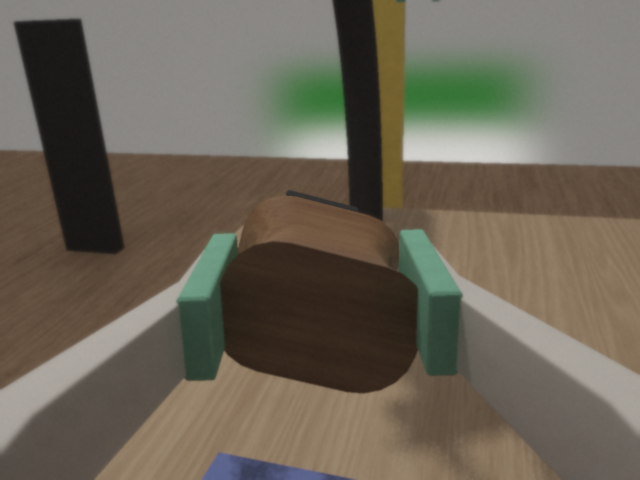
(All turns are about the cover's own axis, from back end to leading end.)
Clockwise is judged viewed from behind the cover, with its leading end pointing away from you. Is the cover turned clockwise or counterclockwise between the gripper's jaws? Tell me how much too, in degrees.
Clockwise, 16 degrees
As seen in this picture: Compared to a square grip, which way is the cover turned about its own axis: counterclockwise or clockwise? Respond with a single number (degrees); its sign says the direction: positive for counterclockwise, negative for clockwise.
-16
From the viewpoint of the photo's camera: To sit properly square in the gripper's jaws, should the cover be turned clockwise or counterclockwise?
Counterclockwise
